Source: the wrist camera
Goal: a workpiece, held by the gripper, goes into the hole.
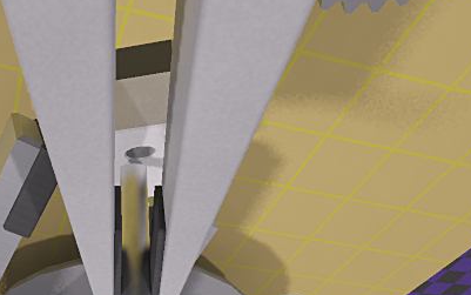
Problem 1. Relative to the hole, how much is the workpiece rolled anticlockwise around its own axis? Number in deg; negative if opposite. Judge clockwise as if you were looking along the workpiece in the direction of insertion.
-10
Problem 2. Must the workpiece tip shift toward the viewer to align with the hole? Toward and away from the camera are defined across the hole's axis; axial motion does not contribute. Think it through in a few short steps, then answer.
Tip at (133, 166), hole at (140, 153)
Gap along the axis ≈ 2.5 mm
Pushed straight in, it lands at (133, 160)
Its miss has a component of 6.2 px away from the viewer
Scale that way ≈ 2.87 px/mm
Offset = 6.2 / 2.87 = 2.2 mm
=> yes
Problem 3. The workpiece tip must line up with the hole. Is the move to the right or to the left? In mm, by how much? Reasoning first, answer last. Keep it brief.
Tip at (133, 166), hole at (140, 153)
Gap along the axis ≈ 2.5 mm
Pushed straight in, it lands at (133, 160)
Its miss has a component of 7.8 px to the left
Scale that way ≈ 3.89 px/mm
Offset = 7.8 / 3.89 = 2.0 mm
=> 2.0 mm right
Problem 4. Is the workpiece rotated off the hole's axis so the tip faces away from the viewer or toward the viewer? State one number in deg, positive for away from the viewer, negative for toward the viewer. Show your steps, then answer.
If it were straight, the workpiece would be seen about 45° from end-on
It's seen about 49° from end-on
Its tail end leans 49 - 45 = 4° away from the viewer, so its tip points toward the viewer
=> -4
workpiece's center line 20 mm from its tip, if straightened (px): (135, 227)
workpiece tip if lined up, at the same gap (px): (140, 160)
